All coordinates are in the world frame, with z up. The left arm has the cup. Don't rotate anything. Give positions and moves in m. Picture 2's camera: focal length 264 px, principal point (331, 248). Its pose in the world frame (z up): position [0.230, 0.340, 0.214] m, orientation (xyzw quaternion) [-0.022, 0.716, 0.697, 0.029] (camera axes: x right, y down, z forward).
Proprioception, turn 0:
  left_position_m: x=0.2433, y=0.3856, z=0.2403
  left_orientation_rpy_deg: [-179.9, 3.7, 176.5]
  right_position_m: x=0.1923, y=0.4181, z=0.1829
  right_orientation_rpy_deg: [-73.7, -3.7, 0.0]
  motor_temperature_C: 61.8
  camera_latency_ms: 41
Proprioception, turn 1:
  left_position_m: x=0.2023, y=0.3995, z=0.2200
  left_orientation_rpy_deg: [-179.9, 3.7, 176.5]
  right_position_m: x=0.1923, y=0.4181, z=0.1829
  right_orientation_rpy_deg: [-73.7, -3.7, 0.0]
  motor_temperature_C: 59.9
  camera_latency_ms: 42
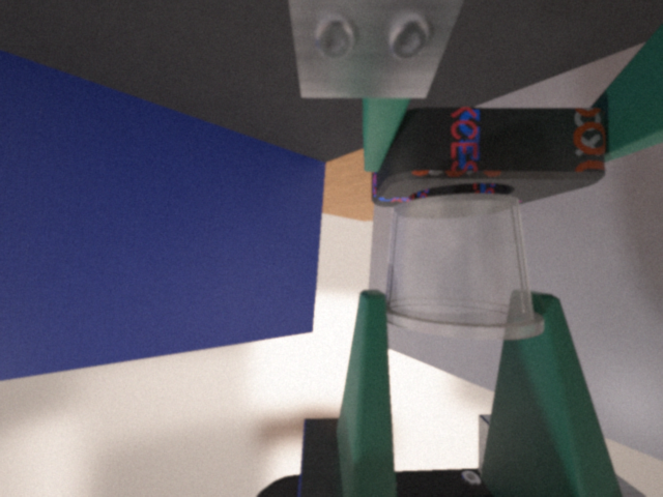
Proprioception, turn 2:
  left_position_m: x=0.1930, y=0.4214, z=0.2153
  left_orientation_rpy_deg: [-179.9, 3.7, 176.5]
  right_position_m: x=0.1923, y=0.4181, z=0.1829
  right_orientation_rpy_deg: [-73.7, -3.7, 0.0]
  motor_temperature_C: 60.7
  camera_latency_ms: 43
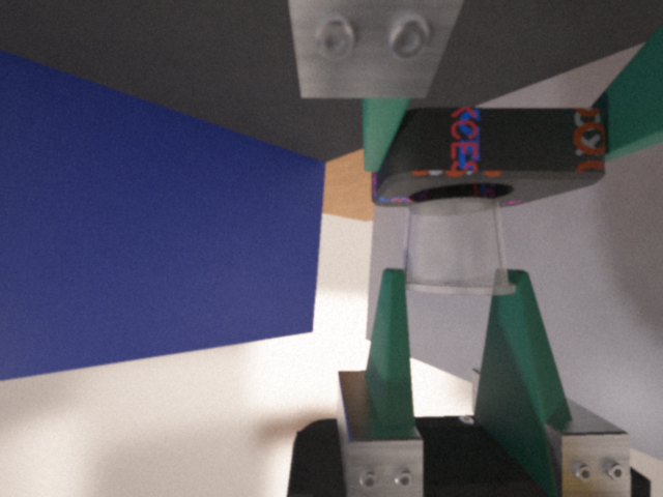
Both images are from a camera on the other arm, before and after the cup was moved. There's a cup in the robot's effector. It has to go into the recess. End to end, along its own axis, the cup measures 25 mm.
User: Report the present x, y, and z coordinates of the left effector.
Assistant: x=0.1930, y=0.4214, z=0.2153
